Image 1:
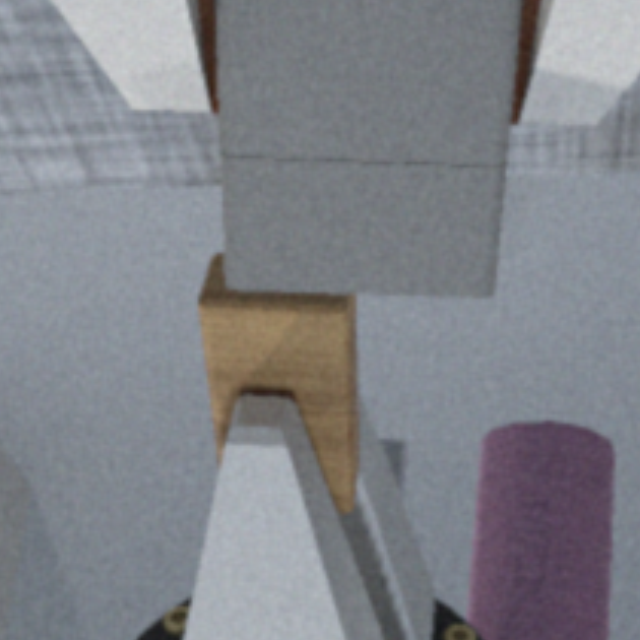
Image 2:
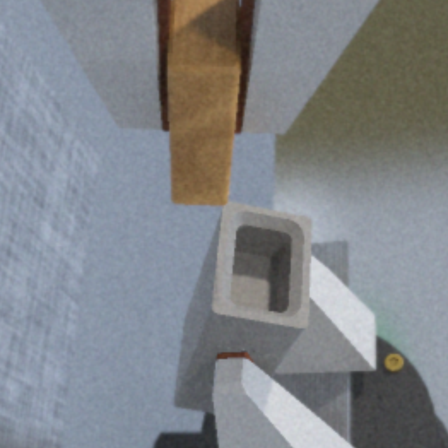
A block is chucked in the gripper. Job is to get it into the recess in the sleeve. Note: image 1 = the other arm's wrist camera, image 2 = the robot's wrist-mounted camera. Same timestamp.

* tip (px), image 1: (277, 278)
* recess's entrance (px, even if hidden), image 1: (361, 247)
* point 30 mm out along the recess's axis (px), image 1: (353, 511)
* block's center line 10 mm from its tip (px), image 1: (282, 352)
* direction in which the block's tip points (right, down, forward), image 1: [0.00, -0.75, -0.67]
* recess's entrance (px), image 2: (264, 262)
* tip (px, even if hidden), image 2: (200, 168)
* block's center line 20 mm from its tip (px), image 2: (203, 82)
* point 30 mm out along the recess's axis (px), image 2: (317, 153)
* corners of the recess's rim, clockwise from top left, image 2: (239, 217), (295, 228), (290, 309), (231, 299)
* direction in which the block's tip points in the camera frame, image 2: [-0.03, 0.49, 0.87]
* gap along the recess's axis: 11 mm
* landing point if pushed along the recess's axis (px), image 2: (189, 207)
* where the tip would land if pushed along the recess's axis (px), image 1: (276, 176)
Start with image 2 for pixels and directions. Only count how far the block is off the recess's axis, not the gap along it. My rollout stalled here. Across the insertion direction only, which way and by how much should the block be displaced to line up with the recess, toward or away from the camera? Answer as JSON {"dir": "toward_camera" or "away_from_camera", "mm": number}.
{"dir": "toward_camera", "mm": 5}
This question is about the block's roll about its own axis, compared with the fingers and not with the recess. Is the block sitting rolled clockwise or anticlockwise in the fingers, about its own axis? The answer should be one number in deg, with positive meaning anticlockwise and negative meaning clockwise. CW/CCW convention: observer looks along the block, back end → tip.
0.0
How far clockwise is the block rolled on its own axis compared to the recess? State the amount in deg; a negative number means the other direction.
-5.0
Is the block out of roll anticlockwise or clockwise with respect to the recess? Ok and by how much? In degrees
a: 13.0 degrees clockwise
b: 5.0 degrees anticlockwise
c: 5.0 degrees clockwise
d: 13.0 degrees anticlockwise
b
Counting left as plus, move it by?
-15 mm
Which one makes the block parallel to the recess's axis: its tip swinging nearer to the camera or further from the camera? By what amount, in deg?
4.0 degrees nearer
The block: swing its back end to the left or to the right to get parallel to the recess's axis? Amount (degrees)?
7.6 degrees right
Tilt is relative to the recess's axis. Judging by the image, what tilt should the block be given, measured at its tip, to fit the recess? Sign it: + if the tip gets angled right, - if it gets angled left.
-7.6°
